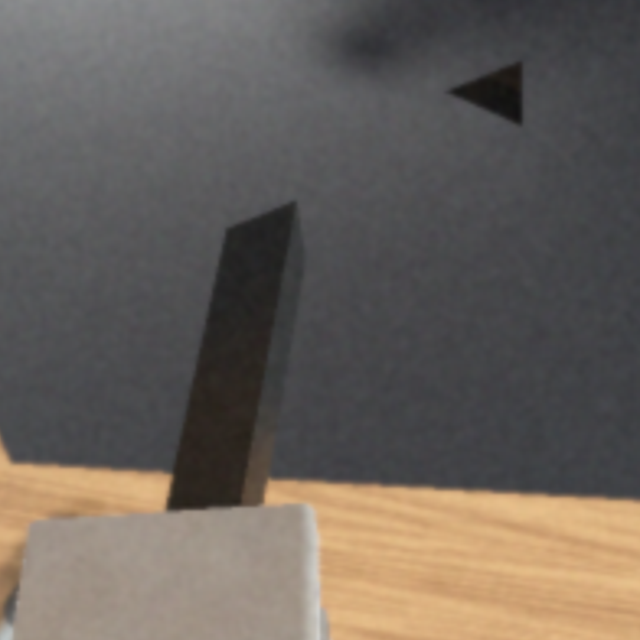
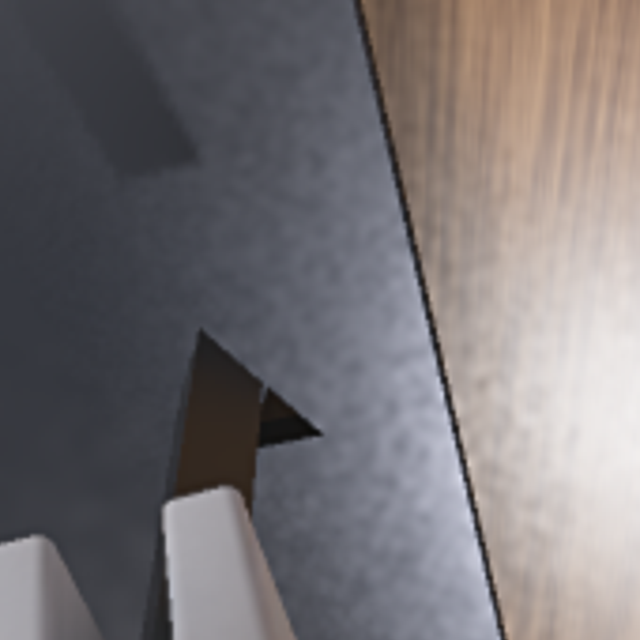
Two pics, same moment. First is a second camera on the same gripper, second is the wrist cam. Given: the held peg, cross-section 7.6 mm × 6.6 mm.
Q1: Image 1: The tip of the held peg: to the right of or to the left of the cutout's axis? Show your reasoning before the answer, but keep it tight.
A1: Leading end at (276, 229), cutout at (496, 93)
Gap along the axis ≈ 17.6 mm
Pushed straight in, it lands at (303, 94)
Its miss has a component of 191.6 px to the left
Scale that way ≈ 10.86 px/mm
Offset = 191.6 / 10.86 = 17.6 mm
Final answer: left

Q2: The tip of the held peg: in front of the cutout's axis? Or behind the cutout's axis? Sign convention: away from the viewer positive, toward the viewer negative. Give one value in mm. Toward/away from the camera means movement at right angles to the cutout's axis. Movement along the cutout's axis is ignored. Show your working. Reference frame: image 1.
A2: Image 1: leading end at (276, 229), cutout at (496, 93)
Image 2: leading end at (213, 370), cutout at (279, 424)
Let g be the gap along the axis, d the offset away from image 1's camera, and s the offset to the right in image 1
s ≈ -17.7 mm
In image 1 it looks 12.9 mm out along the axis: 0.66 g + 0.74 d + 0.07 s = 12.9
In image 2 it looks -5.9 mm across the axis (right is positive): -0.99 d + 0.15 s = -5.9
Solving: g = 17.7 mm, d = 3.3 mm
Final answer: 3.3

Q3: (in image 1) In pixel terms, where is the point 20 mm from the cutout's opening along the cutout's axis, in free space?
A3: (485, 253)

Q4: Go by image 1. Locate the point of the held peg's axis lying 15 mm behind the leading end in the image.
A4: (249, 368)

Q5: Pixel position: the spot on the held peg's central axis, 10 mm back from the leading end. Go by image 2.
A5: (205, 436)

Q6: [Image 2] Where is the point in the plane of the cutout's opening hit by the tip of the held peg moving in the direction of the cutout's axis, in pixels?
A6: (225, 271)

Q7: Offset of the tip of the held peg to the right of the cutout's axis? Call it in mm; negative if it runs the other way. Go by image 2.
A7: -6.5

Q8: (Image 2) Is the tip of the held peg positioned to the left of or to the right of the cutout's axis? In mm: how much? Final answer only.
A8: 6.5 mm left
